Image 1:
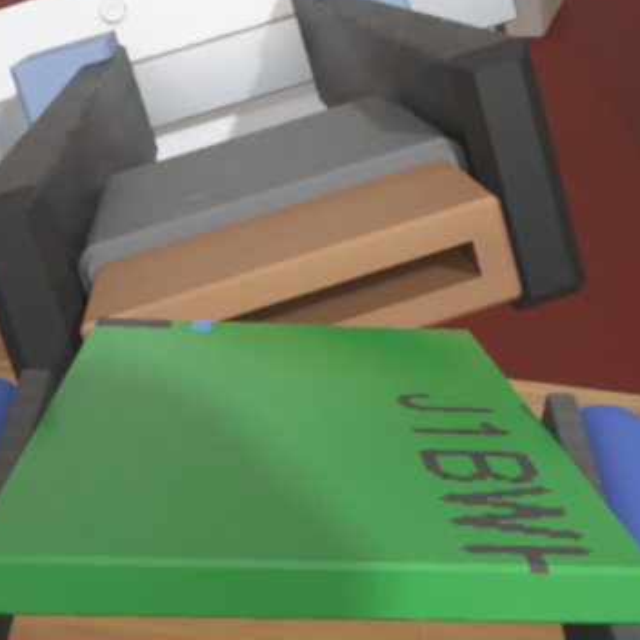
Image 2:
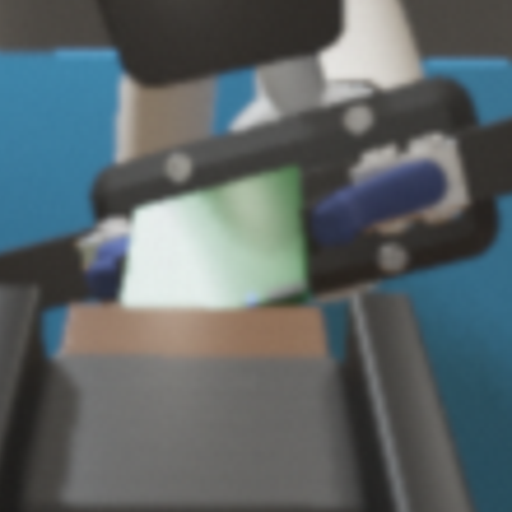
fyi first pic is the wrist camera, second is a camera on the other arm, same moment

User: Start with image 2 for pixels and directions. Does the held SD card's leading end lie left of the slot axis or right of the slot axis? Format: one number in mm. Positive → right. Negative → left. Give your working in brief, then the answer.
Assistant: Leading end at [211, 321], slot at [195, 333]
Gap along the axis ≈ 3.0 mm
Pushed straight in, it lands at [212, 333]
Its miss has a component of 16.3 px right
Scale that way ≈ 8.35 px/mm
Offset = 16.3 / 8.35 = 2.0 mm
So: +2.0
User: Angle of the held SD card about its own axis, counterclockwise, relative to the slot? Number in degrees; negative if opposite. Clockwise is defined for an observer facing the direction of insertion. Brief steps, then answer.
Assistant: Across its leading end, its midline runs from [120, 345] to [306, 297]
Matched to the slot, that would run from [113, 318] to [310, 324]
So it's rolled about 20° clockwise
So: -20
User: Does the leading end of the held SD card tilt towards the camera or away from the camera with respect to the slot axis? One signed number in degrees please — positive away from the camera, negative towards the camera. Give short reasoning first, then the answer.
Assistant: Leading end at [211, 321]
30 mm back along its center line: [218, 200]
If it were straight, that would be at [210, 221]
The difference has a component of 21.3 px towards the camera
At about 6.52 px/mm, that's 21.3 / 6.52 = 3.3 mm
Its rear end leans asin(3.3 / 30) = 6° that way, so its leading end points away from the camera
So: +6
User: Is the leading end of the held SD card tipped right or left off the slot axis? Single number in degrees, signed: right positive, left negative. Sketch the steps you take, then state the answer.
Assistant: Leading end at [211, 321]
30 mm back along its center line: [218, 200]
If it were straight, that would be at [210, 221]
The difference has a component of 7.2 px right
At about 7.05 px/mm, that's 7.2 / 7.05 = 1.0 mm
Its rear end leans asin(1.0 / 30) = 2° that way, so its leading end points left
So: -2
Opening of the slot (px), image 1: [307, 312]
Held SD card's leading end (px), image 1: [284, 338]
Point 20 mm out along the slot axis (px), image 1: [355, 450]
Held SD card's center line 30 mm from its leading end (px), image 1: [313, 564]
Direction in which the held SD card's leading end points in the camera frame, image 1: [-0.07, -0.06, 1.00]
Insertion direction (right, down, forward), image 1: [-0.13, -0.15, 0.98]
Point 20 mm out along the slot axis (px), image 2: [196, 260]
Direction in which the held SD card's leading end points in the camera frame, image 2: [-0.01, 0.60, -0.80]
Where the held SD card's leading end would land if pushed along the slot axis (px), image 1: [280, 322]
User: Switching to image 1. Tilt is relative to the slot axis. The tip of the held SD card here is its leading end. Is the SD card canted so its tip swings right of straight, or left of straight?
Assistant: Right
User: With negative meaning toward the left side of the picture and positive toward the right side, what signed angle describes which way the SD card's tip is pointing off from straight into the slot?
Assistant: +2°
